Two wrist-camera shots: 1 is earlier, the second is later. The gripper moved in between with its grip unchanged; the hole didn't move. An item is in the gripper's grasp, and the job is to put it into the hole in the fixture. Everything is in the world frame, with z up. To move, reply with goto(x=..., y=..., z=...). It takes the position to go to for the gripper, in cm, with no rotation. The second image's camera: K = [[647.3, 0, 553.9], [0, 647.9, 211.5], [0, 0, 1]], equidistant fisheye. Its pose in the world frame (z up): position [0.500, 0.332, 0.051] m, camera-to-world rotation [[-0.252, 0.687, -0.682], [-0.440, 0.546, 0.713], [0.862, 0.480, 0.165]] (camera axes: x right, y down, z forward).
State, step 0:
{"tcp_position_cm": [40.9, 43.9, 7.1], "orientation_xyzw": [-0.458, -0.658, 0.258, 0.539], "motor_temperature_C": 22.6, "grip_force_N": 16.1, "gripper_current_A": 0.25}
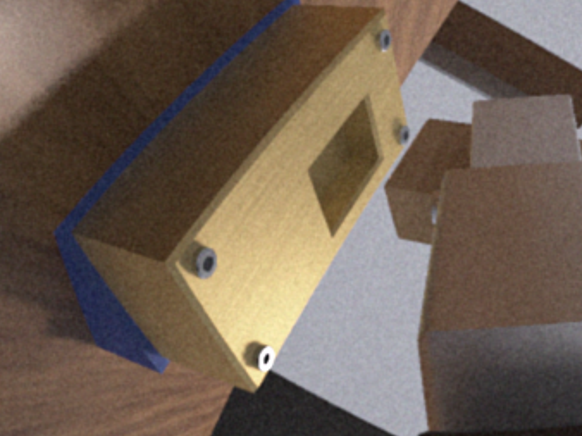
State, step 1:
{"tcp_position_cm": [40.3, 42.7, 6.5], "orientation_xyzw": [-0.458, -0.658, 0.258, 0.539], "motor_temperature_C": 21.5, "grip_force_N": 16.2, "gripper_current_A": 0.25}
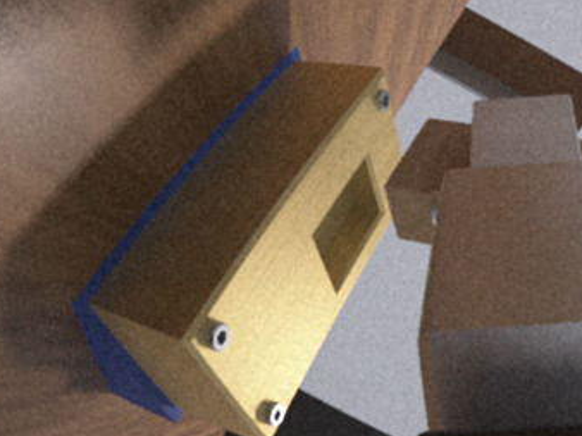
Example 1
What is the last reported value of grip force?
16.2 N
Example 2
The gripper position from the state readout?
[40.3, 42.7, 6.5]
